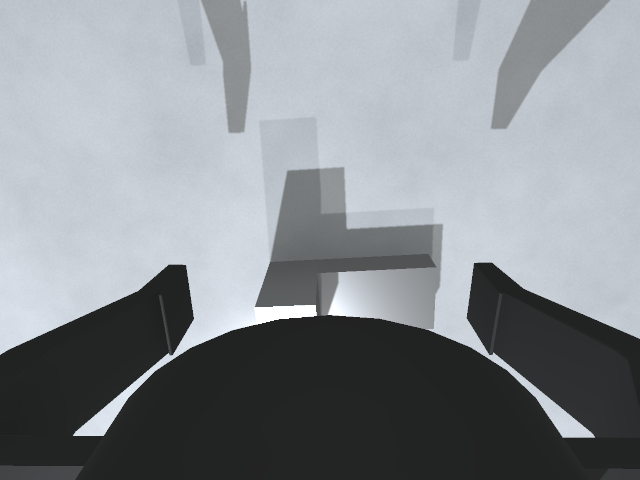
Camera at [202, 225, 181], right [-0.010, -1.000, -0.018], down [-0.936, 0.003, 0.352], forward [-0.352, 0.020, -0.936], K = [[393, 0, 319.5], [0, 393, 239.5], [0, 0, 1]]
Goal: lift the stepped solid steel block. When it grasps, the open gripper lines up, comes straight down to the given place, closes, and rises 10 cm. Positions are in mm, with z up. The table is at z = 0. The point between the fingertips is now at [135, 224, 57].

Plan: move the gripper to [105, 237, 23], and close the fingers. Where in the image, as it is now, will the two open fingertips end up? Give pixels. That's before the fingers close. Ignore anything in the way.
[194, 315] and [407, 314]

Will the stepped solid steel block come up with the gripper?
Yes

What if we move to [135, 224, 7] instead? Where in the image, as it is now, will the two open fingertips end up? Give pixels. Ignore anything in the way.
[224, 242] and [433, 240]

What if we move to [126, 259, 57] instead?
[98, 316] and [368, 315]

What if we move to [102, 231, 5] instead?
[218, 300] and [412, 299]
